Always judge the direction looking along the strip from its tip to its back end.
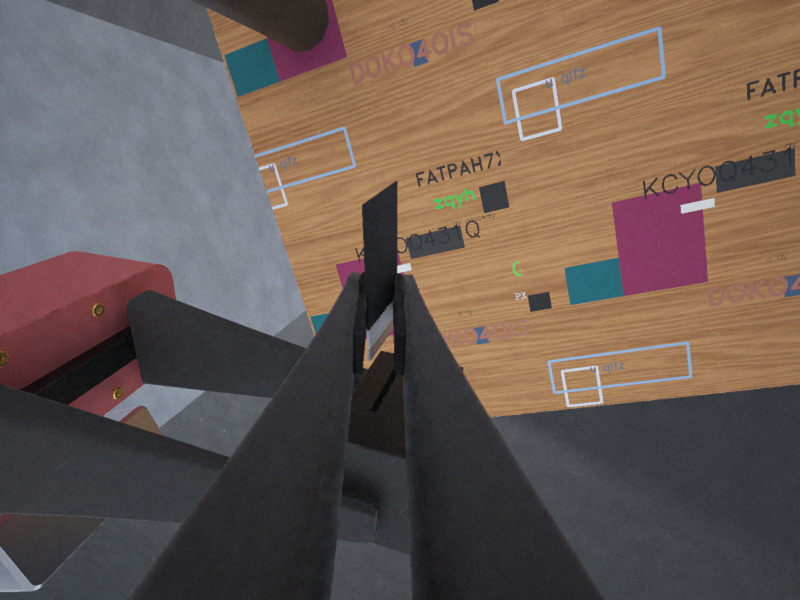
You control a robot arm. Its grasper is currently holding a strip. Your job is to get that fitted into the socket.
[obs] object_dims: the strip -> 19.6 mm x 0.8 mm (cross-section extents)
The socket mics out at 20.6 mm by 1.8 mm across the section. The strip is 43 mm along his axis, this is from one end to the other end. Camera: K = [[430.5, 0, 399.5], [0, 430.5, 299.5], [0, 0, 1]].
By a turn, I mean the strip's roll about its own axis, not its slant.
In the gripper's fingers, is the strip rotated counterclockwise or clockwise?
counterclockwise
